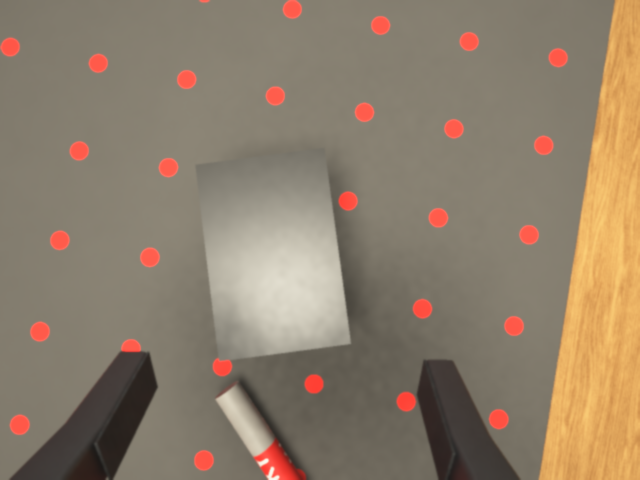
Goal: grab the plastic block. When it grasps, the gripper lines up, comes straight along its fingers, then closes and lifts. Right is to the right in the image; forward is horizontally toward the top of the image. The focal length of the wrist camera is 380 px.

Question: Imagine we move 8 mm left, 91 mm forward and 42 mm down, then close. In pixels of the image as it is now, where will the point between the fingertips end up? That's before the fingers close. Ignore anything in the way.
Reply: (278, 141)

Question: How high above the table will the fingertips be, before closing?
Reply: 71 mm

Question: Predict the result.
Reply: The fingers miss it, and close on air.
